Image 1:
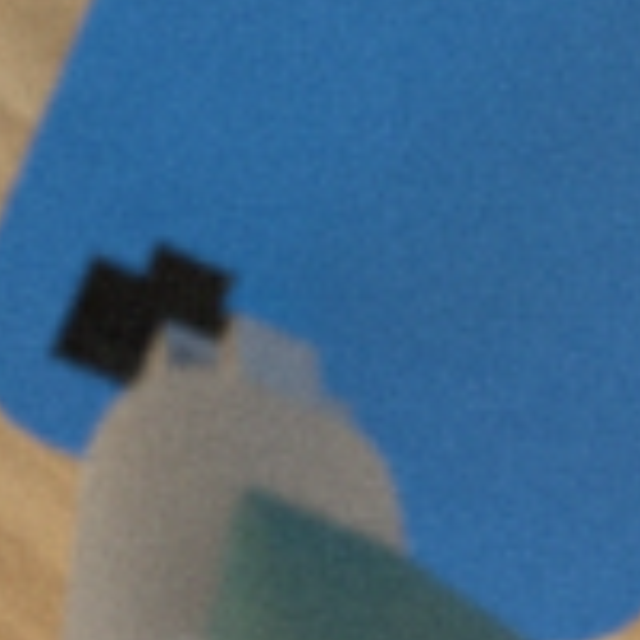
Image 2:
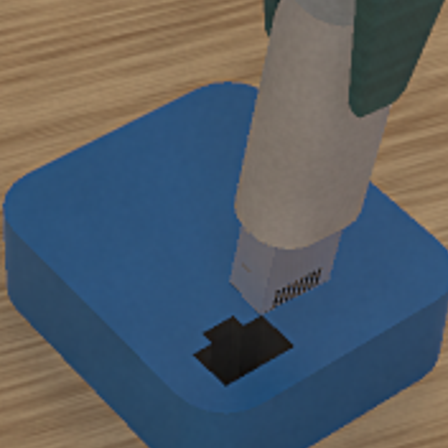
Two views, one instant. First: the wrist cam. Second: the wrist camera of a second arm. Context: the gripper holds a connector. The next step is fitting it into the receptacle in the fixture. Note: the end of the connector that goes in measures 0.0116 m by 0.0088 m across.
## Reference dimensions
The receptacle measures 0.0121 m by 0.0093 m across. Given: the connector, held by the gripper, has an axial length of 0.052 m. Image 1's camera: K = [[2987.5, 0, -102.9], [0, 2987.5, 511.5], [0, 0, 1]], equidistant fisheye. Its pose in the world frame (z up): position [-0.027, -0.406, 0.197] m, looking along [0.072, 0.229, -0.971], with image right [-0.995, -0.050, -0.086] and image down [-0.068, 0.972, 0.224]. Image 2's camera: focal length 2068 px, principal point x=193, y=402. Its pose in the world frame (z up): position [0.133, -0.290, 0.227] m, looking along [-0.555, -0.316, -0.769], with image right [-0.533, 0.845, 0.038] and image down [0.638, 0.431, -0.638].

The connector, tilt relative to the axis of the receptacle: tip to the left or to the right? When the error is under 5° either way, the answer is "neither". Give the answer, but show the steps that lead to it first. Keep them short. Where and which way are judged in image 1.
Tip at x=235, y=412
10 mm back along its center line: x=237, y=467
If it were straight, that would be at x=239, y=448
The difference has a component of 1.7 px to the left
At about 18.33 px/mm, that's 1.7 / 18.33 = 0.1 mm
Its back end leans asin(0.1 / 10) = 1° that way, so its tip points to the right
Answer: neither
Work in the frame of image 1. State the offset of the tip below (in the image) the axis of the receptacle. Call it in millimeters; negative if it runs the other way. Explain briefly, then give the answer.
Tip at x=235, y=412, receptacle at x=160, y=342
Gap along the axis ≈ 10.8 mm
Pushed straight in, it lands at x=230, y=379
Its miss has a component of 35.2 px toward the bottom of the picture
Scale that way ≈ 16.11 px/mm
Offset = 35.2 / 16.11 = 2.2 mm
Answer: 2.2
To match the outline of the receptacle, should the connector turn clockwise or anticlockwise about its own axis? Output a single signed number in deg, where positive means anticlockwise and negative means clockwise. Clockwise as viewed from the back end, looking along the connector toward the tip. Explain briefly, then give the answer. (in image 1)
Across its tip, its midline runs from x=143, y=372 to x=325, y=453
Matched to the receptacle, that would run from x=143, y=374 to x=326, y=451
So it's rolled about 1° clockwise
Answer: 1
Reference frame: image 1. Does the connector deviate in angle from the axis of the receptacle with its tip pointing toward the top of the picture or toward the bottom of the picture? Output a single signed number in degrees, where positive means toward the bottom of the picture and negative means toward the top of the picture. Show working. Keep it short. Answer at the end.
Tip at x=235, y=412
10 mm back along its center line: x=237, y=467
If it were straight, that would be at x=239, y=448
The difference has a component of 19.1 px toward the bottom of the picture
At about 17.98 px/mm, that's 19.1 / 17.98 = 1.1 mm
Its back end leans asin(1.1 / 10) = 6° that way, so its tip points toward the top of the picture
Answer: -6
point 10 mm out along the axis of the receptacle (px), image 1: x=160, y=371
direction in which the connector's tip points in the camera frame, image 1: [0.09, -0.33, 0.94]
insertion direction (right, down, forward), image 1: [0.09, -0.22, 0.97]
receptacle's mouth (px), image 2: x=243, y=350
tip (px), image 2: x=278, y=281
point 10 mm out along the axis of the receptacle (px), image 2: x=248, y=300
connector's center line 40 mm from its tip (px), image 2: x=333, y=64
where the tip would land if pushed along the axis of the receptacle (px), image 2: x=273, y=335
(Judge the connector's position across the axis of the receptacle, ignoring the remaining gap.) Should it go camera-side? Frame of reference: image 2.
Yes.
